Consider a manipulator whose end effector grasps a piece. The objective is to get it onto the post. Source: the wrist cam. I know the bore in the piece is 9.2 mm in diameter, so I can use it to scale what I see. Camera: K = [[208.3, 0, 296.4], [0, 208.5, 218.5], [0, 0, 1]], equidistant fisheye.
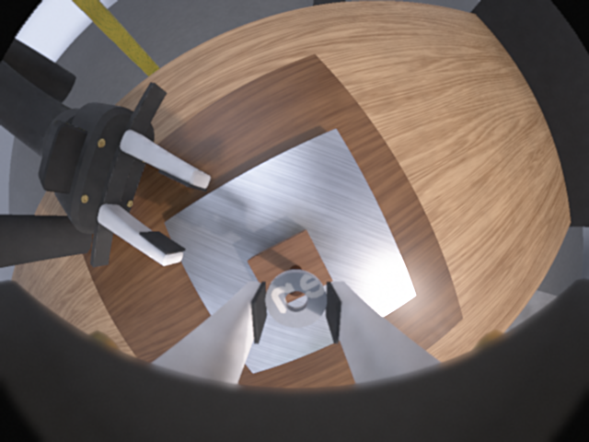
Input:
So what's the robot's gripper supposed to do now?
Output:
It's lined up and straight, so push it straight on.

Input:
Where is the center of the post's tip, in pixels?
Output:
(295, 288)

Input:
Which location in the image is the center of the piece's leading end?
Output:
(296, 297)

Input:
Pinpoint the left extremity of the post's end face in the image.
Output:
(287, 288)

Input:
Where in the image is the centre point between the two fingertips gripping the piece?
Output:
(296, 299)

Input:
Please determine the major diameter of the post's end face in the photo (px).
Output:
17 px

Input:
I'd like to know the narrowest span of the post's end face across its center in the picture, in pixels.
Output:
16 px

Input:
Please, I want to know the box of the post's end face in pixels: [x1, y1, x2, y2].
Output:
[287, 280, 304, 296]

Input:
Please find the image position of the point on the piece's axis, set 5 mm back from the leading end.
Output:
(296, 301)

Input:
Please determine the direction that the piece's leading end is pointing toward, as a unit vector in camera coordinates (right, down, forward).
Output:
[-0.01, 0.01, 1.00]

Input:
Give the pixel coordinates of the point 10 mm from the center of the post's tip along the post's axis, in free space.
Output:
(295, 296)

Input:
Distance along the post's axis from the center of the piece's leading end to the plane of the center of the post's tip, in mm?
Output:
11.4 mm

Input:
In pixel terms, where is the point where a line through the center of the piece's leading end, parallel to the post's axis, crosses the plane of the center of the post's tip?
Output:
(296, 288)

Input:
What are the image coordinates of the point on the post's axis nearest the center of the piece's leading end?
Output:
(295, 297)

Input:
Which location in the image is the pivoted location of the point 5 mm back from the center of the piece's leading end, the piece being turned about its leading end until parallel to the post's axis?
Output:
(296, 301)

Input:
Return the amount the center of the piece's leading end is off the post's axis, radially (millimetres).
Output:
0.2 mm
